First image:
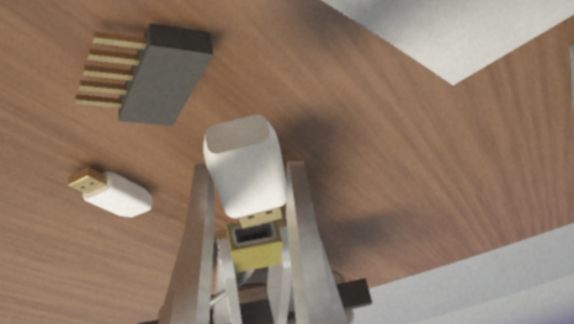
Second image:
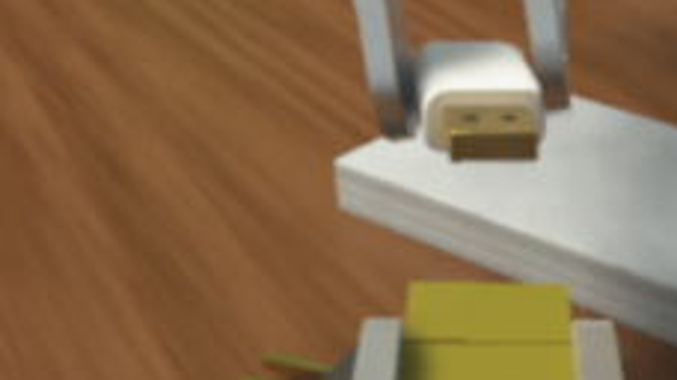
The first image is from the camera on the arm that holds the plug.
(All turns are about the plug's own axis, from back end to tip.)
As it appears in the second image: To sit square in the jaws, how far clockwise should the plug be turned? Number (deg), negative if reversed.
-11
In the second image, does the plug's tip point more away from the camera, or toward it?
toward
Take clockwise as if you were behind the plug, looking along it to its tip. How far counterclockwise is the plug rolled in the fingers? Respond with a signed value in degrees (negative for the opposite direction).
11
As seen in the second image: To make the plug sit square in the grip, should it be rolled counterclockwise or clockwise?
counterclockwise
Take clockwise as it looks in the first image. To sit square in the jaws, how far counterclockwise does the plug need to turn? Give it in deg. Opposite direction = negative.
-11
